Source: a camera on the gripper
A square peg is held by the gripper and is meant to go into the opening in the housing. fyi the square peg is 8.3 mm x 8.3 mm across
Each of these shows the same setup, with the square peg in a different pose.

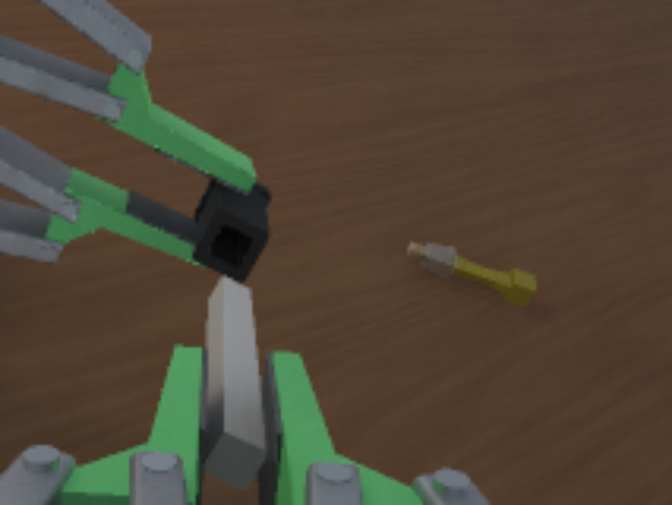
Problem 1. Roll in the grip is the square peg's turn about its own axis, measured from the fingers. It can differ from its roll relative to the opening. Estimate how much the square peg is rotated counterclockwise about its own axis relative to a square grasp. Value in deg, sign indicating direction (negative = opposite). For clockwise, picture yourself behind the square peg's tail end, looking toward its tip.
-25
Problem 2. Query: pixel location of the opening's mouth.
[230, 246]
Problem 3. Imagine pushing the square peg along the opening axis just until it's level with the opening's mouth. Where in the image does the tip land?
[230, 263]
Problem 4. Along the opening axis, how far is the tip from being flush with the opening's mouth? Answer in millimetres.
Unclear at this size: roughly 16 to 40 mm. A closer look would settle it.

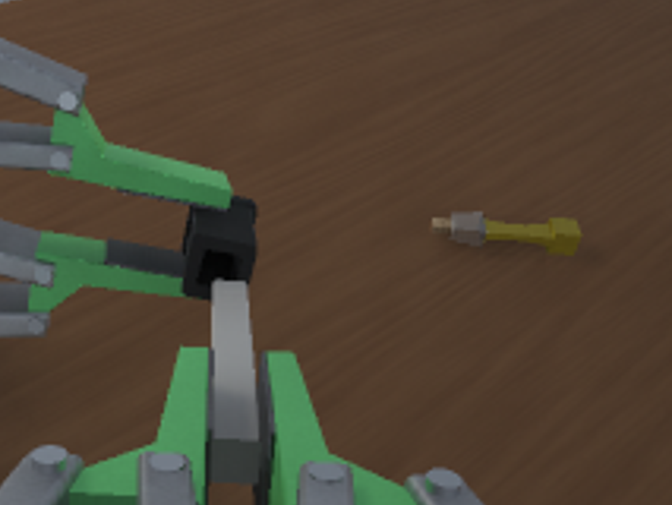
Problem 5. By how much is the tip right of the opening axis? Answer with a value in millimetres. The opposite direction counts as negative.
2.5
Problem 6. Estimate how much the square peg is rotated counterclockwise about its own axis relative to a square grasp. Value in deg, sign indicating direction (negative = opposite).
0
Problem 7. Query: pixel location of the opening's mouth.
[218, 270]
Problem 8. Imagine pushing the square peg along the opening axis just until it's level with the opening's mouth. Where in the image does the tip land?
[229, 294]
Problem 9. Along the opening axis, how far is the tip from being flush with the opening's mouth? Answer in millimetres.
Unclear at this size: roughly 0 to 15 mm. A closer look would settle it.

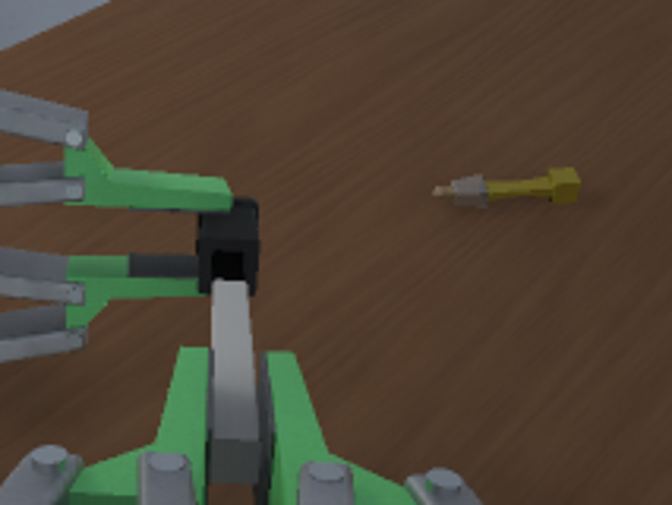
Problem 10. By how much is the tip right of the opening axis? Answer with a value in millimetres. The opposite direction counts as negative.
0.0
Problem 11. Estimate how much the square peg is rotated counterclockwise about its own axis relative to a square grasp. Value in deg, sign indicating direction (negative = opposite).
0
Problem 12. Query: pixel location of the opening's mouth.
[228, 267]
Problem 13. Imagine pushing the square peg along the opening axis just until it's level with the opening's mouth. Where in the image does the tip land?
[228, 267]
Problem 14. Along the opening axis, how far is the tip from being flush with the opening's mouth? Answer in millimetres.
Unclear at this size: roughly 15 to 39 mm. A closer look would settle it.

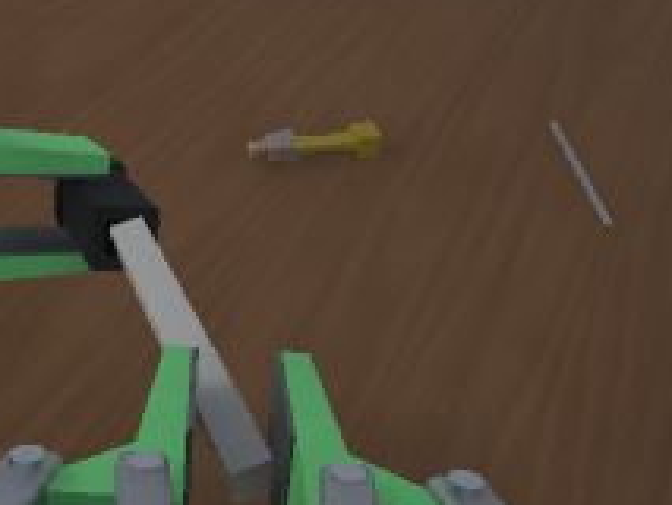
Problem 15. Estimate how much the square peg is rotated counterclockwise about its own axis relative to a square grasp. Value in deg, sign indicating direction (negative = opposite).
14
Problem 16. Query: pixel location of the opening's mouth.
[124, 240]
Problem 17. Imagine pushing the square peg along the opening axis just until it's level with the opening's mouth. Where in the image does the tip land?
[124, 229]
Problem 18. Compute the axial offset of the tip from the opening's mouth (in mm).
5.2 mm

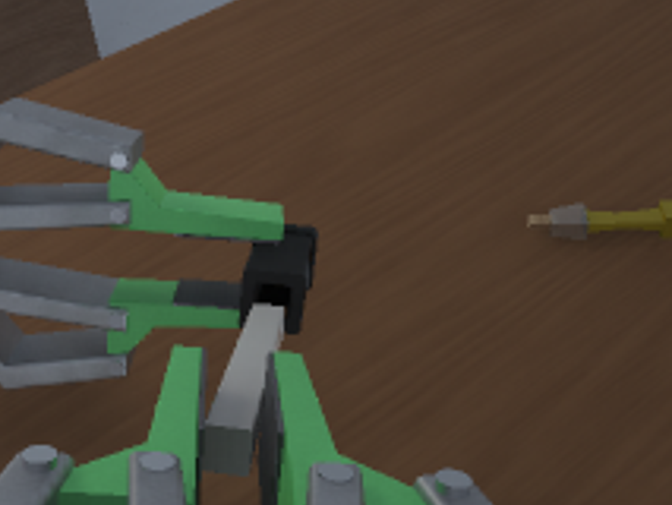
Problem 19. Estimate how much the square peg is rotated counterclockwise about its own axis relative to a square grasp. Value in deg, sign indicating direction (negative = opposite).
-1
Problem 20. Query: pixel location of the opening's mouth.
[271, 302]
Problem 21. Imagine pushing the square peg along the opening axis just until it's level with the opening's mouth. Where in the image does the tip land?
[270, 309]
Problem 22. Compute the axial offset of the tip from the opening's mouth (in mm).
8.6 mm

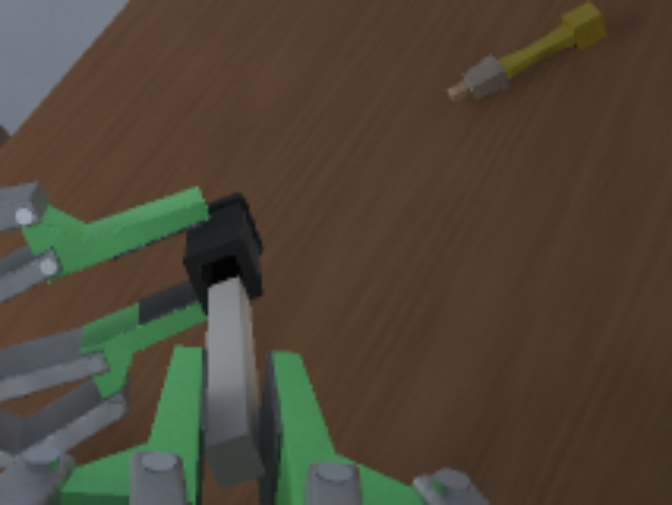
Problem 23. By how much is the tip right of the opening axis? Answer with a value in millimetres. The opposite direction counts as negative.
1.4
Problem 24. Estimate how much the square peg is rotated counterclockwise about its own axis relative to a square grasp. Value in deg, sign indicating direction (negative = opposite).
25
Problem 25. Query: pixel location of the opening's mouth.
[223, 277]
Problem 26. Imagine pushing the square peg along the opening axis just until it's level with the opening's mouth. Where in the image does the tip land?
[229, 290]
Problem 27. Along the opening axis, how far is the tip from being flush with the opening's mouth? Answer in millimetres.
Unclear at this size: roughly 0 to 18 mm. A closer look would settle it.

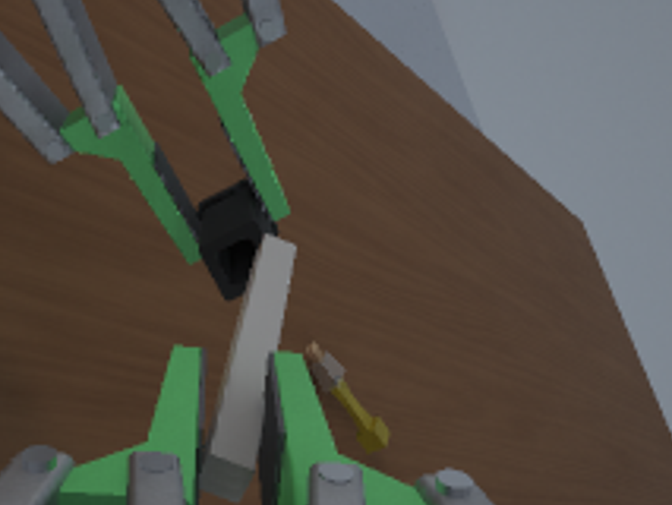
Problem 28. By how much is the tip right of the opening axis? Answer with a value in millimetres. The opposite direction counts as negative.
8.8
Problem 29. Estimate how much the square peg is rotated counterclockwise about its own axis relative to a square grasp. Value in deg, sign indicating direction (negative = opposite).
-16
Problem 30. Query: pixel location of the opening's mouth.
[240, 261]
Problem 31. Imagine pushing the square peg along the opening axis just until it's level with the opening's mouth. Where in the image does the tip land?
[273, 245]
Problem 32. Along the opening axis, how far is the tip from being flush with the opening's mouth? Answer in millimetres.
Unclear at this size: roughly 0 to 21 mm. A closer look would settle it.

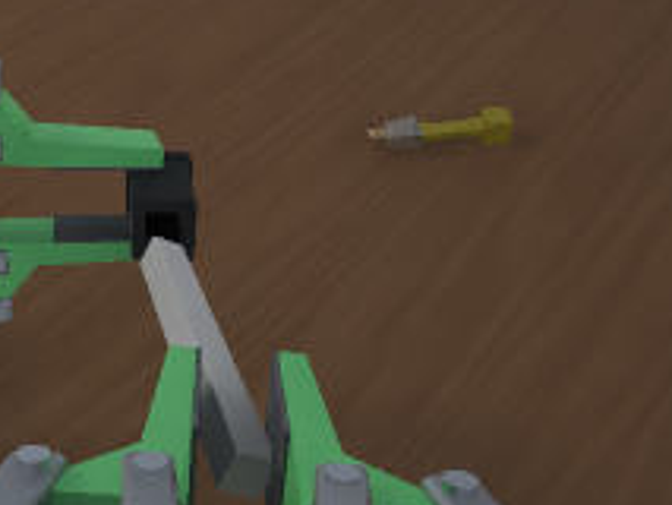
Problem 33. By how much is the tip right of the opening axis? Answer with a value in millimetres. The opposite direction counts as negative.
-1.3
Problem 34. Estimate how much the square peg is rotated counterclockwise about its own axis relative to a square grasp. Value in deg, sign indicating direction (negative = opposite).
-24
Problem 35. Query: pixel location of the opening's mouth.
[163, 231]
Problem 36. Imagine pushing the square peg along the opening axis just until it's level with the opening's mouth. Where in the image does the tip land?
[159, 235]
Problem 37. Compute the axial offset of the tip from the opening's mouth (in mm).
14.7 mm
